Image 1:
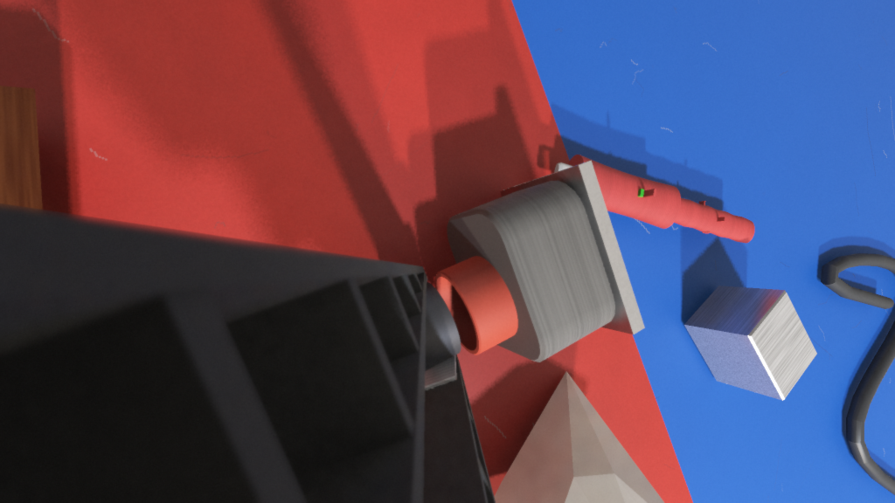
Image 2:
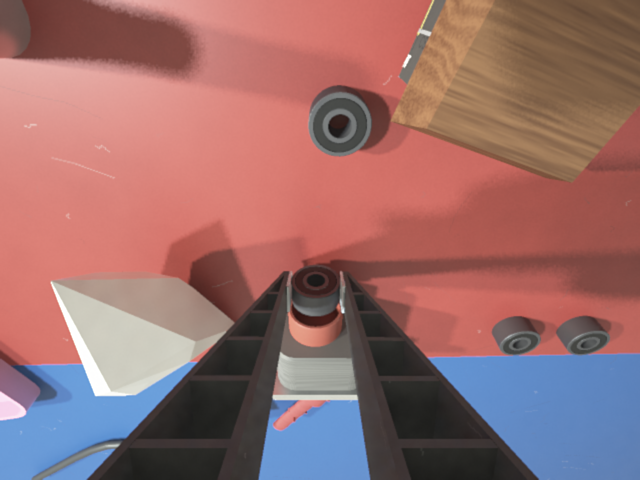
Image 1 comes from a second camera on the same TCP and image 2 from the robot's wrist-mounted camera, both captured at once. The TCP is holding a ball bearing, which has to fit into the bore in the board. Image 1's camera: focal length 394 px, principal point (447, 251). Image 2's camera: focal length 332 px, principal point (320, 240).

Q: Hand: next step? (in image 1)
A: Shift the ball bearing 0.7 mm toward the bottom of the picture and 2.5 mm toward the viewer. Then push it straight in.
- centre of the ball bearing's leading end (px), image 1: (441, 317)
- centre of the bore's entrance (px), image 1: (455, 313)
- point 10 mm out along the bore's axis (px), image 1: (422, 329)
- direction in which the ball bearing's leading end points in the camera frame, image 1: [0.87, -0.37, 0.33]
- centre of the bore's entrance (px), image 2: (315, 307)
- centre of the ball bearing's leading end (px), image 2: (315, 297)
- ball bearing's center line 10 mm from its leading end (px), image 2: (315, 281)
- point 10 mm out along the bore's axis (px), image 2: (315, 291)
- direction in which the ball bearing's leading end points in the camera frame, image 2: [-0.01, 0.81, 0.59]
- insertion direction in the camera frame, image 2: [-0.01, 0.81, 0.59]
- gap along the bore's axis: 3.4 mm
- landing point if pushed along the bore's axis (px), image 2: (315, 303)
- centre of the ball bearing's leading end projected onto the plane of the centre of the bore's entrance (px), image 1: (451, 312)
